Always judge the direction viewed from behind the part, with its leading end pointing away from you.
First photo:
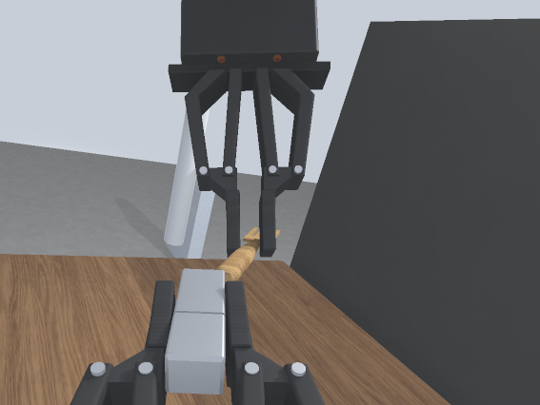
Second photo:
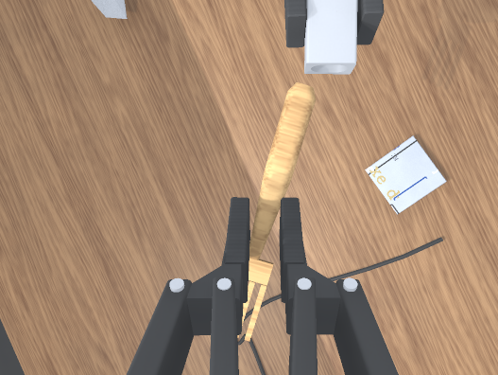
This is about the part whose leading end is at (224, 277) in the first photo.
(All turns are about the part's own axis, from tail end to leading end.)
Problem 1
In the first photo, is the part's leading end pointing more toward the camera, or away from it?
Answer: toward
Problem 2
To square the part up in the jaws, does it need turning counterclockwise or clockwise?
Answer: clockwise
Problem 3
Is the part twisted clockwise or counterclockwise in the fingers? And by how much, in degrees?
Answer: counterclockwise, 4 deg
